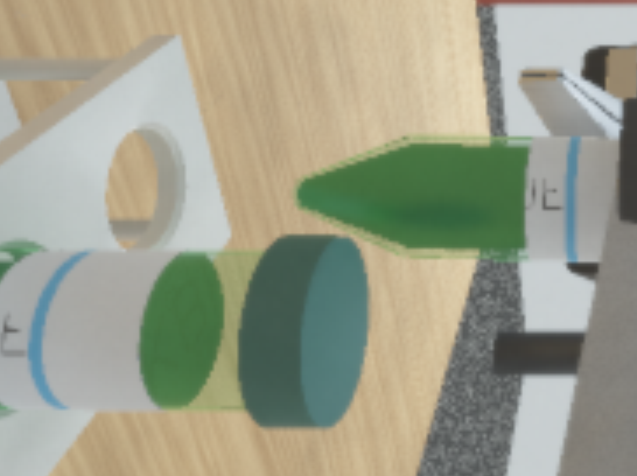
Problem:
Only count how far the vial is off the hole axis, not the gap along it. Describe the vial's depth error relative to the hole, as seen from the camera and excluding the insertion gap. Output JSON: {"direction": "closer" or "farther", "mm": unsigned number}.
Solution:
{"direction": "closer", "mm": 2.1}

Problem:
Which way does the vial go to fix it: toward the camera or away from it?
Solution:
Away from the camera, 2.1 mm.

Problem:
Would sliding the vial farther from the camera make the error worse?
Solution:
No
